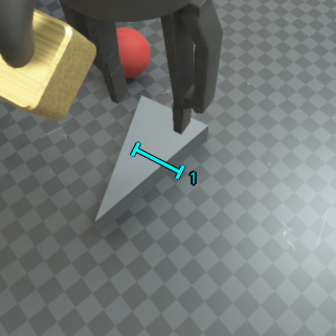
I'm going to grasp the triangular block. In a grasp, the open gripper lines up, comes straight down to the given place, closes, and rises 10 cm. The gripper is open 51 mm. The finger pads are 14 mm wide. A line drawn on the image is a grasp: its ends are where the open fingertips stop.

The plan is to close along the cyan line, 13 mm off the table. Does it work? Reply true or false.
false
